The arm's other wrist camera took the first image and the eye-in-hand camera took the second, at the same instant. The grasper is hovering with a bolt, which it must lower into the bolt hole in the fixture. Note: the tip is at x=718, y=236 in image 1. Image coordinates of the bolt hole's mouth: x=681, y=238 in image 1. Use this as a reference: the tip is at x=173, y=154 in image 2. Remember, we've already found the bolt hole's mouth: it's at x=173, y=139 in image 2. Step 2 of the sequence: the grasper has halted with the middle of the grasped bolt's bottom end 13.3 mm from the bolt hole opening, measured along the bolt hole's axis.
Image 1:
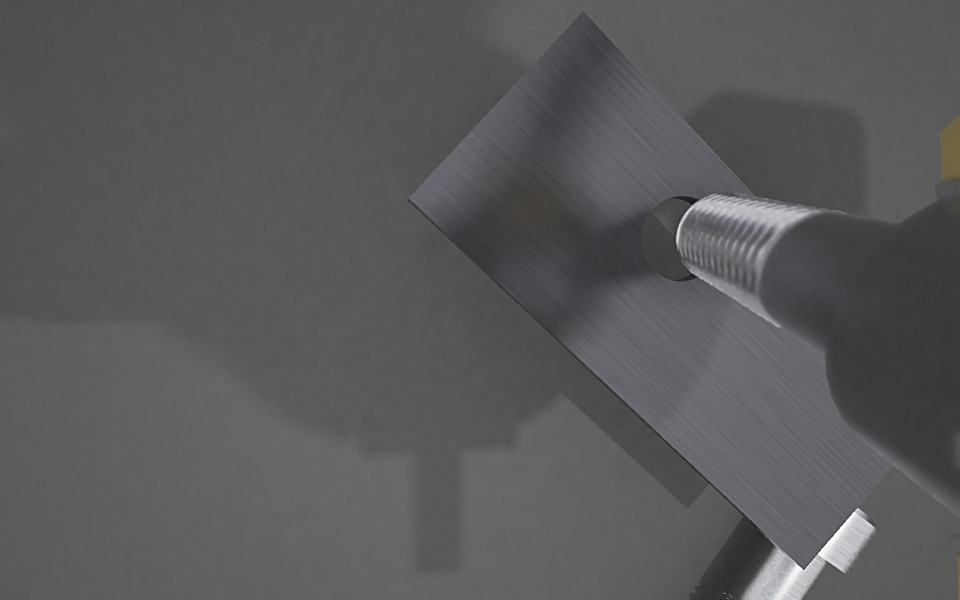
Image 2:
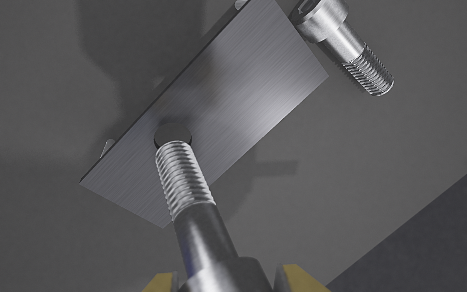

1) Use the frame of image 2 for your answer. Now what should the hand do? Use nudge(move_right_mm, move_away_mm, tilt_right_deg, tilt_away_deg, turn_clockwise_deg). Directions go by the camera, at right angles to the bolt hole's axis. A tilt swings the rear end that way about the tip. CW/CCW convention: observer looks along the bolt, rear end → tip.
nudge(0.0, -0.1, -11, -10, 0)
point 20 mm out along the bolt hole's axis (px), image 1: x=740, y=234
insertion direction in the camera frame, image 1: [-0.14, -0.07, 0.99]
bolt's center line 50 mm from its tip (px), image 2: x=211, y=261
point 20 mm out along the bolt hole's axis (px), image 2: x=174, y=162
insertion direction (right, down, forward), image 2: [-0.21, -0.48, 0.85]
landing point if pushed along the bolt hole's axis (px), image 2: x=173, y=139
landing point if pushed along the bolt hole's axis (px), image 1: x=681, y=238
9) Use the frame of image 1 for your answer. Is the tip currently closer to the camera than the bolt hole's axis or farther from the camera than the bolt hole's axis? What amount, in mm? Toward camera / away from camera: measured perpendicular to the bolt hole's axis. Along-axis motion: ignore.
closer, 0.1 mm
